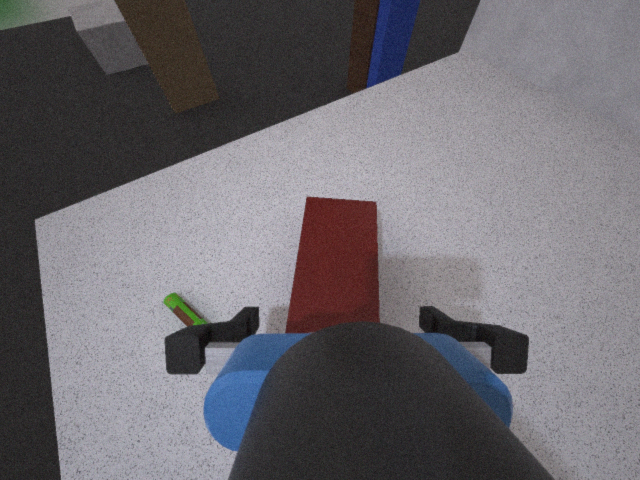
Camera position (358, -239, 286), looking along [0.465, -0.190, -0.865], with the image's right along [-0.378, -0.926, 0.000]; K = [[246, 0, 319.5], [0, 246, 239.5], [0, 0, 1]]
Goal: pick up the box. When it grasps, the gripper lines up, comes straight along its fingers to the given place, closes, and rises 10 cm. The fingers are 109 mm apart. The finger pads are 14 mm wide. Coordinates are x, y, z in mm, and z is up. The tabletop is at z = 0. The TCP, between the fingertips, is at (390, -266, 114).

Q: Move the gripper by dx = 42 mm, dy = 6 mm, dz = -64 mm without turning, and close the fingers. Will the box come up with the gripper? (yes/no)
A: no
